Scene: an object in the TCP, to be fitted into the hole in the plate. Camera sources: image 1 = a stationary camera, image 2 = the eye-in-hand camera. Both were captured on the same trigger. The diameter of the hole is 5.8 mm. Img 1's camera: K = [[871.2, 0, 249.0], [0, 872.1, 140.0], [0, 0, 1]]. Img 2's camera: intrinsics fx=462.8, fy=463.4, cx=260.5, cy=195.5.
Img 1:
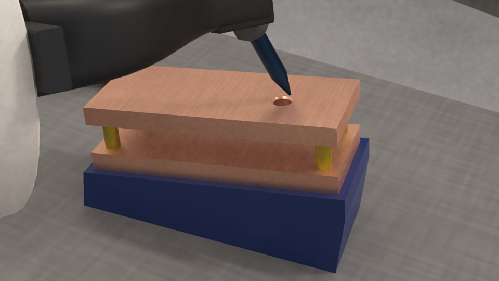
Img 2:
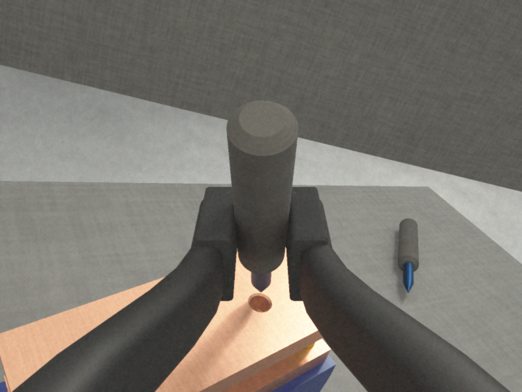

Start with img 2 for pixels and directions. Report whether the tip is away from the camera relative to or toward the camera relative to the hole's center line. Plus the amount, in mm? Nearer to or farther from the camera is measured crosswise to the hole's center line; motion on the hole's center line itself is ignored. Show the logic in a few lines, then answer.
Img 2: tip at (261, 291), hole at (260, 302)
Img 1: tip at (290, 94), hole at (282, 101)
Let g be the gap along the axis, d the offset away from img 2's camera, and s the offset to the right in img 2
s ≈ -0.7 mm
In img 2 it looks 3.1 mm out along the axis: 0.66 g + 0.75 d = 3.1
In img 1 it looks 2.6 mm across the axis (right is positive): 0.91 d + 0.42 s = 2.6
Solving: g = 1.1 mm, d = 3.2 mm
Answer: away, 3.2 mm
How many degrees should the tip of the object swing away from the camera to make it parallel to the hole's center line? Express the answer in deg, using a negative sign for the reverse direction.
-23
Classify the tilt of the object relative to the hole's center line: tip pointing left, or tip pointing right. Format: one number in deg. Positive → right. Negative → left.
6
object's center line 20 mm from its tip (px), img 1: (261, 43)
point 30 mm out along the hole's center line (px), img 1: (276, 9)
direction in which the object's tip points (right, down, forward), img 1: [0.46, 0.74, 0.49]
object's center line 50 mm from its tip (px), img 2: (261, 196)
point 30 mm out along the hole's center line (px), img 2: (284, 221)
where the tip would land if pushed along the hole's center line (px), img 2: (260, 293)
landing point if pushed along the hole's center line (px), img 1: (290, 97)
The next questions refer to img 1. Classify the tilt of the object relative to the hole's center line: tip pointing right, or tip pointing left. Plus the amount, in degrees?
right, 23°
